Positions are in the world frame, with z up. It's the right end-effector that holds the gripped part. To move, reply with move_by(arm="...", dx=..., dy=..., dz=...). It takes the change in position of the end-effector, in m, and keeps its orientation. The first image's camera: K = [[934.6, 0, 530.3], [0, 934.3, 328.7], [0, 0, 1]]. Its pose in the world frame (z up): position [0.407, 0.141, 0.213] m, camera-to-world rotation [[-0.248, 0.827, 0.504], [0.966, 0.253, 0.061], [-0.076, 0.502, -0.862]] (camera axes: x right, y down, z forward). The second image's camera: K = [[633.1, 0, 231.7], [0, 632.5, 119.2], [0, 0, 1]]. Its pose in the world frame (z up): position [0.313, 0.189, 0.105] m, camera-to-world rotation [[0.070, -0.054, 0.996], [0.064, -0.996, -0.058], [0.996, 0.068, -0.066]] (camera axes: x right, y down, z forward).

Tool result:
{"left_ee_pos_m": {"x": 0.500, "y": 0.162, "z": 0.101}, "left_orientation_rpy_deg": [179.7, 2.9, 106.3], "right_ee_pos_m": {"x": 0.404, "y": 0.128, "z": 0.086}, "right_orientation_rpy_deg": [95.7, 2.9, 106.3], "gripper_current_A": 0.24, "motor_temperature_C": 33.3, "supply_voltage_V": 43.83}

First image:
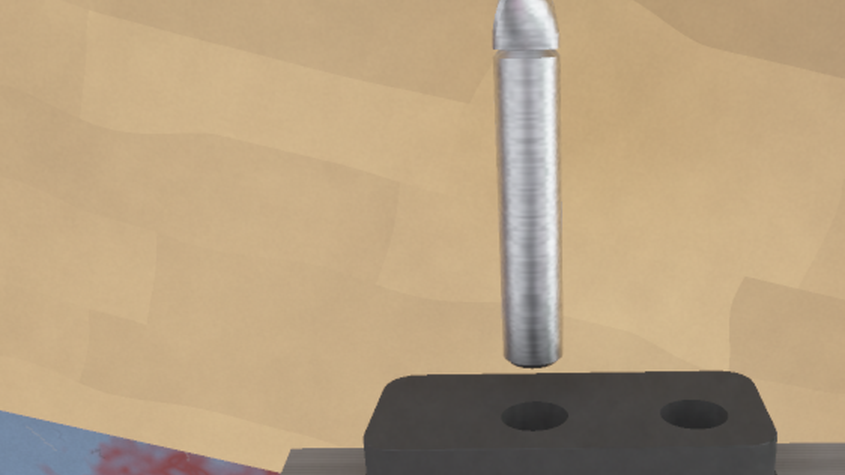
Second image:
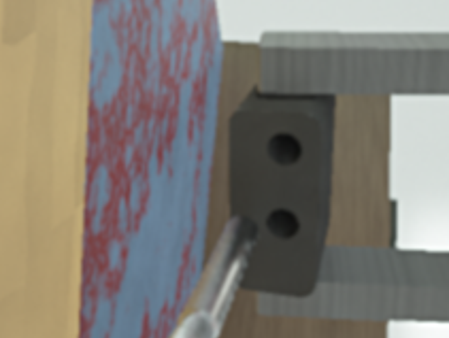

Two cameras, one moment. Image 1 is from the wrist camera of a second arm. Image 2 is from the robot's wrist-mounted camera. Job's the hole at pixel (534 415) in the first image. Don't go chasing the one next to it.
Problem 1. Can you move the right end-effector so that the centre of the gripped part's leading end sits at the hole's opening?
move_by(arm="right", dx=0.002, dy=0.002, dz=0.010)
